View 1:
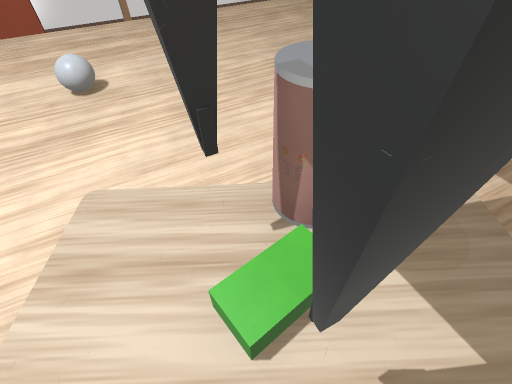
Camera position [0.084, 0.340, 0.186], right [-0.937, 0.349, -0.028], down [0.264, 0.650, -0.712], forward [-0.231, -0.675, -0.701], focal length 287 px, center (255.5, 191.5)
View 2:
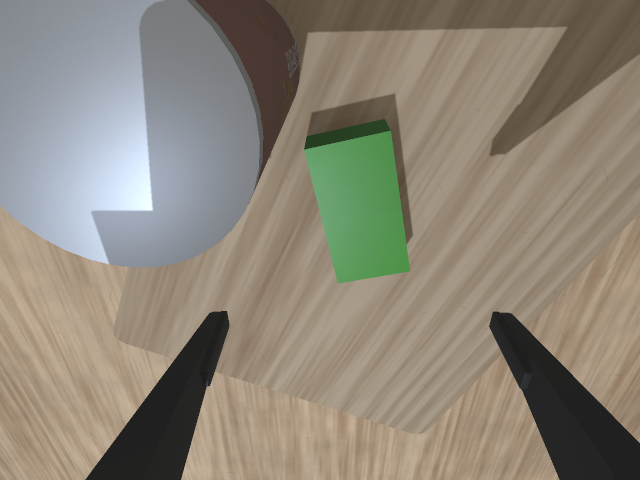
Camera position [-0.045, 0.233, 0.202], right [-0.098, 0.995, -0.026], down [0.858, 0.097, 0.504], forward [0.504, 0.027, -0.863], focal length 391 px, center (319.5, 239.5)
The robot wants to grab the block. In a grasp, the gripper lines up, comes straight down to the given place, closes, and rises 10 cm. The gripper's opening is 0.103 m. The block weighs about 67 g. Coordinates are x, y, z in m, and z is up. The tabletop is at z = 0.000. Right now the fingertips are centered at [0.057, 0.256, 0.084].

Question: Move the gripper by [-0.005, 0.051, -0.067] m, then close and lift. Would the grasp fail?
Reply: Yes.

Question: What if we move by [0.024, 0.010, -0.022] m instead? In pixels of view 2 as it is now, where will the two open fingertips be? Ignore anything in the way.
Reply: [261, 325] and [479, 326]

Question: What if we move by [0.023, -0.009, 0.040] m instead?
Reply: [175, 446] and [483, 451]

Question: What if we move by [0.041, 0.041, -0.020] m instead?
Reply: [322, 360] and [532, 361]

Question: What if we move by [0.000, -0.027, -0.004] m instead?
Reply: [164, 305] and [420, 305]
